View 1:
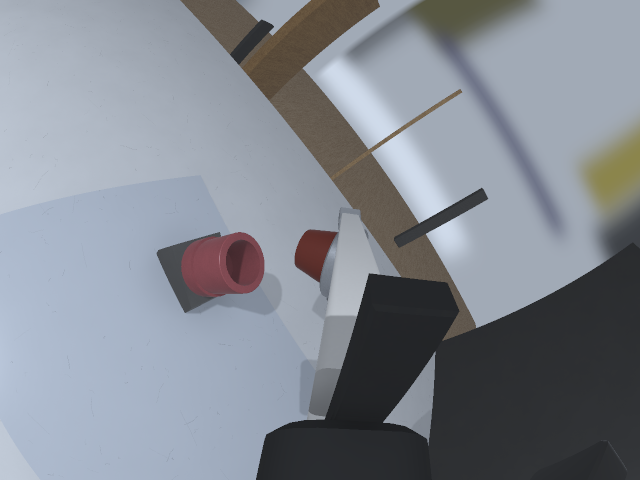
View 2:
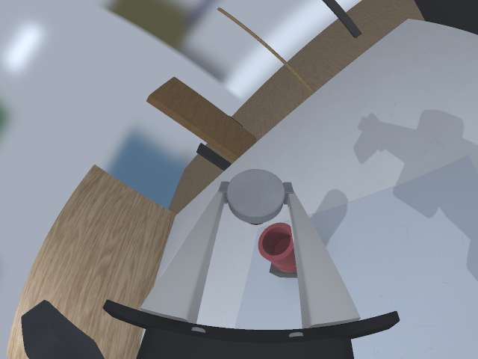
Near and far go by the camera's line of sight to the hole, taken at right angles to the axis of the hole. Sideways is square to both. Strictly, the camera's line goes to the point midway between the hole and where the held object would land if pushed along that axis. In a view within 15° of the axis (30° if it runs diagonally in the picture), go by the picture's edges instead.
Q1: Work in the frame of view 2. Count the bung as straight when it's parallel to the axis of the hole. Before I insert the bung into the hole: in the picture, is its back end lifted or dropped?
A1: Lifted
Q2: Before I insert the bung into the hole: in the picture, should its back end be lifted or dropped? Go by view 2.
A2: Dropped
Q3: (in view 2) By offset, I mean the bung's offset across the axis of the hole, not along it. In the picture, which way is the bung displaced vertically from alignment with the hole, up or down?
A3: Up
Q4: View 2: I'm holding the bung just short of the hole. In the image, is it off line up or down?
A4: up
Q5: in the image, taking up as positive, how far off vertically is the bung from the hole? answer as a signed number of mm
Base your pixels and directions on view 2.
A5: +6.4 mm
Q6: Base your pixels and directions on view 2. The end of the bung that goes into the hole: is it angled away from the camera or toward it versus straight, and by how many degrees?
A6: Away from the camera, 20°
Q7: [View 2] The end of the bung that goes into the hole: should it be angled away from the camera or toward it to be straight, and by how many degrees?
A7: Toward the camera, 20°
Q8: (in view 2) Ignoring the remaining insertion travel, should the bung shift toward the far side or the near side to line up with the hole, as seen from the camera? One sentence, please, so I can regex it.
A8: It should shift toward the near side.
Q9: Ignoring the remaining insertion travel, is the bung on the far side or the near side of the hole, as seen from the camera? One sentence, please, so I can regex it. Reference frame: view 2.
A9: It is on the far side.
